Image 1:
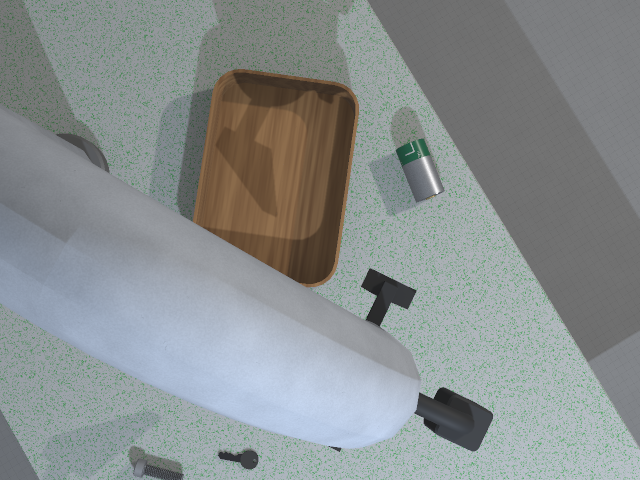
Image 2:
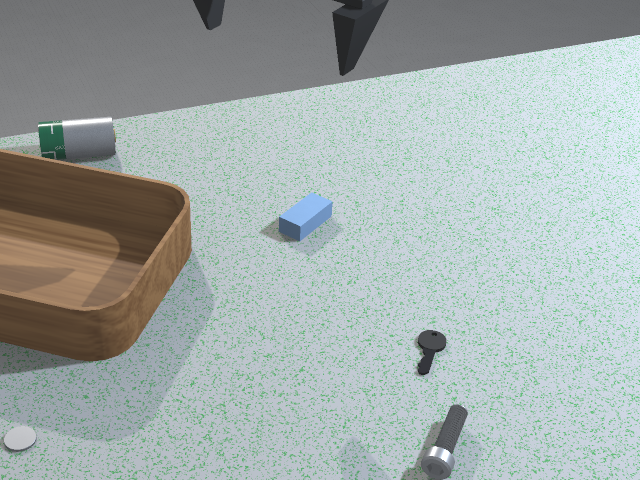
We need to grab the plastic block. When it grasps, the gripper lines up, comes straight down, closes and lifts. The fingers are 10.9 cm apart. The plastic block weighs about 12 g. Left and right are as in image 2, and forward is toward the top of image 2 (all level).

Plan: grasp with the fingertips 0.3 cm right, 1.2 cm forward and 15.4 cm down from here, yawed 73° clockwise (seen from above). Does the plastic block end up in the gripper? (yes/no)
no
